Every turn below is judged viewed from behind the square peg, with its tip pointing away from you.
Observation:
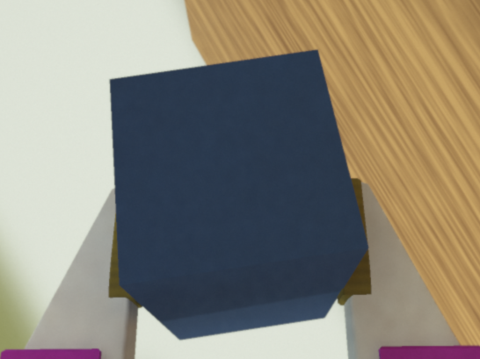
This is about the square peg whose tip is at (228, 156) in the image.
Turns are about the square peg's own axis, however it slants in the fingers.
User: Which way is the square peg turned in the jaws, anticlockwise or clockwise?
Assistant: clockwise
